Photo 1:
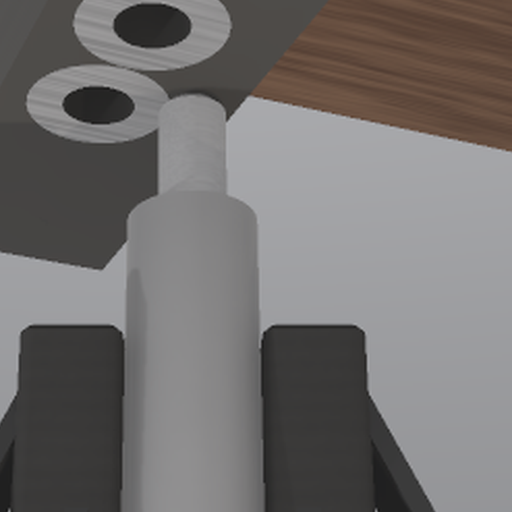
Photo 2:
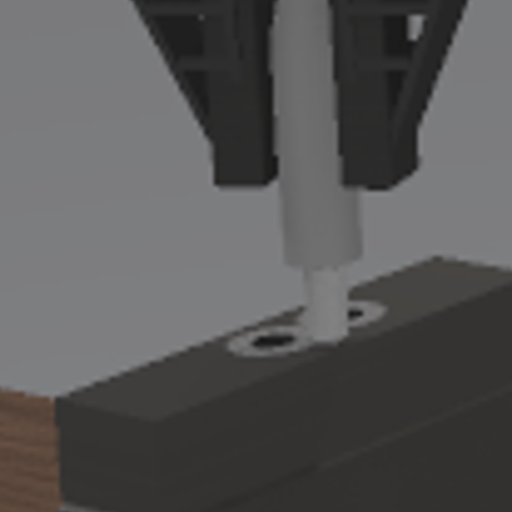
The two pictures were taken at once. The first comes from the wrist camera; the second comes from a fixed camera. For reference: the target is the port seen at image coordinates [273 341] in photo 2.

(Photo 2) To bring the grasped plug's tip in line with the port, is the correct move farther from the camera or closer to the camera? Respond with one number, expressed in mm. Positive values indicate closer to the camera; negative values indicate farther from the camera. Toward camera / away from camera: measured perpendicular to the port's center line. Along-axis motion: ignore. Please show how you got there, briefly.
Photo 2: tip at (328, 340), port at (273, 341)
Photo 1: tip at (192, 105), port at (98, 105)
Let g be the gap along the axis, d the offset away from photo 2's camera, and s the offset to the right in photo 2
s ≈ 7.1 mm
In photo 2 it looks -0.7 mm out along the axis: 0.96 g + 0.29 d = -0.7
In photo 1 it looks -0.3 mm out along the axis: 0.85 g - 0.46 d - 0.27 s = -0.3
Solving: g = 0.2 mm, d = -3.1 mm
Answer: -3.1
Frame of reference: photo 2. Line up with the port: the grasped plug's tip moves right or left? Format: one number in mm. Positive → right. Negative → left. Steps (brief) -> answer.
Tip at (328, 340), port at (273, 341)
Gap along the axis ≈ 0.2 mm
Pushed straight in, it lands at (328, 341)
Its miss has a component of 55.3 px right
Scale that way ≈ 7.8 px/mm
Offset = 55.3 / 7.8 = 7.1 mm
Answer: -7.1
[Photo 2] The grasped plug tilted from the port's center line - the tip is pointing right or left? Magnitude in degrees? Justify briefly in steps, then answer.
Tip at (328, 340)
30 mm back along its center line: (315, 114)
If it were straight, that would be at (313, 115)
The difference has a component of 2.0 px right
At about 7.83 px/mm, that's 2.0 / 7.83 = 0.3 mm
Its rear end leans asin(0.3 / 30) = 1° that way, so its tip points left
Answer: left, 1°
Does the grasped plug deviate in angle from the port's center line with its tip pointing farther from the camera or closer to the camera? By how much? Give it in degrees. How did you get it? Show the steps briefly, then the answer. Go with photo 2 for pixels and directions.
If it were straight, the grasped plug would be seen about 73° from end-on
It's seen about 74° from end-on
Its rear end leans 74 - 73 = 1° farther from the camera, so its tip points closer to the camera
Answer: closer, 1°
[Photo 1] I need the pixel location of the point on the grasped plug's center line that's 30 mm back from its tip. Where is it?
(192, 450)
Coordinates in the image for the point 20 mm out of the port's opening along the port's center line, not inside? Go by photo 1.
(91, 327)
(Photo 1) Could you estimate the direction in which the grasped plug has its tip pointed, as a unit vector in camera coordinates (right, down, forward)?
[0.00, -0.90, 0.45]
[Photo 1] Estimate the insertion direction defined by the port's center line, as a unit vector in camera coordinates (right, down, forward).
[0.00, -0.90, 0.43]
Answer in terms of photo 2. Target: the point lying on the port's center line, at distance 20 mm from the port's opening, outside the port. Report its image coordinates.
(262, 192)
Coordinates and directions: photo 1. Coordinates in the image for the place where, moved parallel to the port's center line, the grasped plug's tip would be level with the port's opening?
(192, 104)
